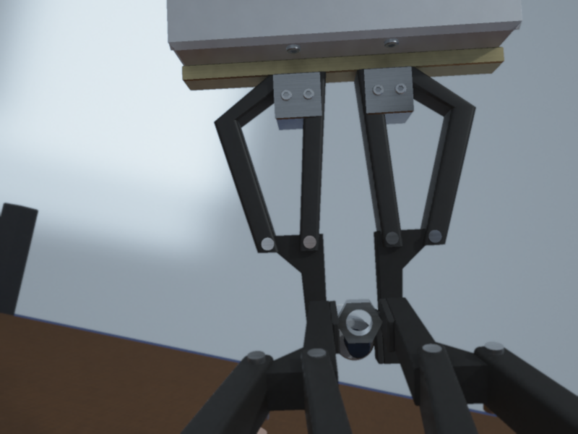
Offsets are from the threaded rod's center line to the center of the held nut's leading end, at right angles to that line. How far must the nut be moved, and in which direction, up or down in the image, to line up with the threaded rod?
9.2 mm down

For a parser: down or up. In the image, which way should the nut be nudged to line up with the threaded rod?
down

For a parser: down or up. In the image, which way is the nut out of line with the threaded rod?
up

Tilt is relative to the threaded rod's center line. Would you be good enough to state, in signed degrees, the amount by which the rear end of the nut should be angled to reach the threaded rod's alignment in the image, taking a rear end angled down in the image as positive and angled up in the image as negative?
-7°

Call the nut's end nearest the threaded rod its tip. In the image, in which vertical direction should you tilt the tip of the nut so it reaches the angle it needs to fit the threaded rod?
Down
